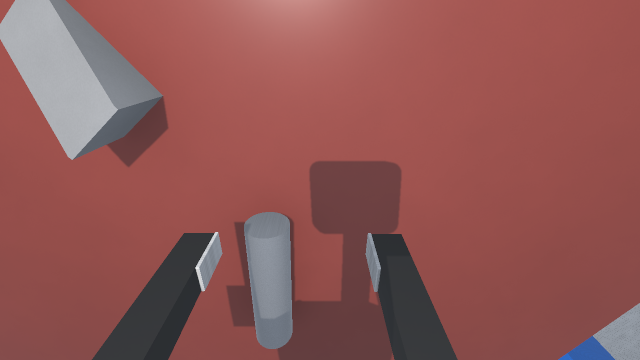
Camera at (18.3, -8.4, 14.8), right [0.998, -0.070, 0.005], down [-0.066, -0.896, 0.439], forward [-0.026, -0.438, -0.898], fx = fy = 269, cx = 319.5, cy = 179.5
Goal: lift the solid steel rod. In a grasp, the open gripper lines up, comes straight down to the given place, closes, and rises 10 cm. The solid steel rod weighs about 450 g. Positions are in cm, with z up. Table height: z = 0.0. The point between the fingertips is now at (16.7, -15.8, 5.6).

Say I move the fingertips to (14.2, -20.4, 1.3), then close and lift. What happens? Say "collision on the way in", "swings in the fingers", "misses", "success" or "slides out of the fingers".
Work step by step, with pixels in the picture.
Open fingertips: (221, 258) and (317, 259)
Their height above the table: 1.3 cm
Way in: clear.
The fingers overlap it by 1.5 cm from their tips.
Width at the pads: 2.7 cm
Once gripped, the pads press on it head-on.
Weight: about 450 g
Center of mass: (271, 284), 2.1 cm horizontally from the middle of where it's gripped
The pads can hold that.
Answer: success

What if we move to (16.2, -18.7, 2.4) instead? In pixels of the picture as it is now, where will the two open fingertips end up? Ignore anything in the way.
(241, 247) and (349, 247)

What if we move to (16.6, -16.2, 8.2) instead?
(196, 301) and (375, 301)

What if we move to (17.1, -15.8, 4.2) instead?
(237, 224) and (369, 225)

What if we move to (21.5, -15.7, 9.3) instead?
(336, 310) and (545, 311)

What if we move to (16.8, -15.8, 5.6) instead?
(223, 242) and (369, 243)

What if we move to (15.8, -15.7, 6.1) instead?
(192, 250) and (345, 251)

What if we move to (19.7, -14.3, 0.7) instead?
(293, 162) and (405, 163)
